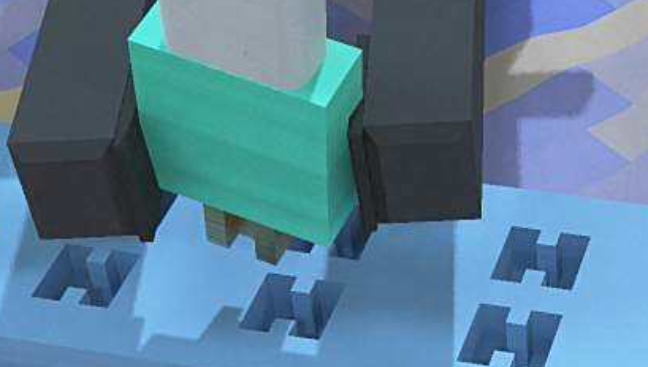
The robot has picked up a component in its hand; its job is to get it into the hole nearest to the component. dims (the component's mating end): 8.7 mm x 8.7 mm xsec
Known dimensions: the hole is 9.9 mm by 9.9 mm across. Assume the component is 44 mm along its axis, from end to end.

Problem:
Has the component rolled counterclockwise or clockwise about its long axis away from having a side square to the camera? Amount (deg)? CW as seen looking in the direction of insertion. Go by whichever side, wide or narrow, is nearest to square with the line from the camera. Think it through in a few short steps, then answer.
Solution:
Across its leading end, its midline runs from [226, 216] to [291, 240]
Square to the camera, that would run from [222, 230] to [295, 225]
So it's rolled about 30° clockwise
So: Clockwise, 30°
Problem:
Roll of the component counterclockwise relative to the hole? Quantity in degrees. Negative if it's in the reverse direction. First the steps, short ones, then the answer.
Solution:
Across its leading end, its midline runs from [226, 216] to [291, 240]
Matched to the hole, that would run from [224, 219] to [293, 236]
So it's rolled about 7° clockwise
So: -7
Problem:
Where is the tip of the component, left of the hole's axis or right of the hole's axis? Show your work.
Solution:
Leading end at [259, 228], hole at [292, 305]
Gap along the axis ≈ 9.6 mm
Pushed straight in, it lands at [270, 291]
Its miss has a component of 19.2 px left
Scale that way ≈ 8.61 px/mm
Offset = 19.2 / 8.61 = 2.2 mm
So: Left
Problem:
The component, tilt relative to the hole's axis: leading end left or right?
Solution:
Left
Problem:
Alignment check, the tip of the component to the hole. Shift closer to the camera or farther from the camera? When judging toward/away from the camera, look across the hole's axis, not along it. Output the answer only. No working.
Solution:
Closer
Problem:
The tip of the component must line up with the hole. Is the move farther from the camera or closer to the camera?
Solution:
Closer
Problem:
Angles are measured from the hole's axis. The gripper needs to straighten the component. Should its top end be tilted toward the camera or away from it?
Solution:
away
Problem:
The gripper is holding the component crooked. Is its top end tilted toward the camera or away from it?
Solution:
toward
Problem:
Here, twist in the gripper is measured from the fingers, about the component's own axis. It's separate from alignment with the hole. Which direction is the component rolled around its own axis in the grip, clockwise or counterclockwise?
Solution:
Clockwise
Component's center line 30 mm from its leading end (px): [245, 40]
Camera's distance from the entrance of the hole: 21.5 cm
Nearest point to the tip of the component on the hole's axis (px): [281, 242]
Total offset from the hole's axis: 3.9 mm
